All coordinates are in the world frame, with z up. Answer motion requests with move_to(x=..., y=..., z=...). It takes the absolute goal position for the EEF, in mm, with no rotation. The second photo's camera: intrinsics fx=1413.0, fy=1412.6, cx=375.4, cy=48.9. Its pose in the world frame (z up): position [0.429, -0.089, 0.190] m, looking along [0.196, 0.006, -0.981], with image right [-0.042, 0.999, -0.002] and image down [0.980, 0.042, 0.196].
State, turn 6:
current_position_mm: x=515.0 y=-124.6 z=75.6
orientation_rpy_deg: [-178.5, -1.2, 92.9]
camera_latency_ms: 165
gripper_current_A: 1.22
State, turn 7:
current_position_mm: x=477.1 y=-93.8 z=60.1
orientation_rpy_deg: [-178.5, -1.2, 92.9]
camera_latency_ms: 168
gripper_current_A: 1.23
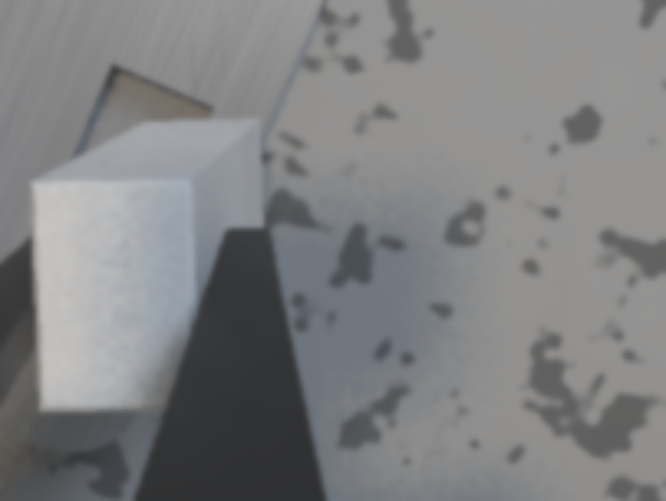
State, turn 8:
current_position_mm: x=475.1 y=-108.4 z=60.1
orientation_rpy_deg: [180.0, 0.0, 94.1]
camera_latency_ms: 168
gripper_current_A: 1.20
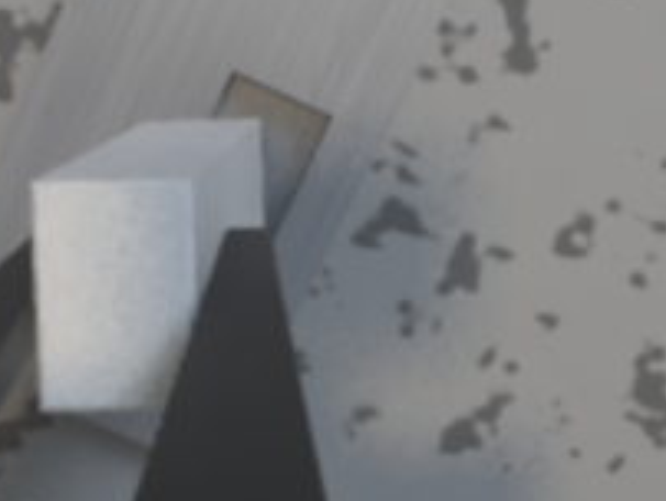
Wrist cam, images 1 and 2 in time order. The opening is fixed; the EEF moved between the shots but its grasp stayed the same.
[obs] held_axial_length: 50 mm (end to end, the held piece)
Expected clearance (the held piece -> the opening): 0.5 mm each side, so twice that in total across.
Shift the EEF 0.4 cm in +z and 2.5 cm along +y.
move_to(x=475.1, y=-83.4, z=64.1)
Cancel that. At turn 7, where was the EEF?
x=477.1 y=-93.8 z=60.1
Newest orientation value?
[180.0, 0.0, 94.1]
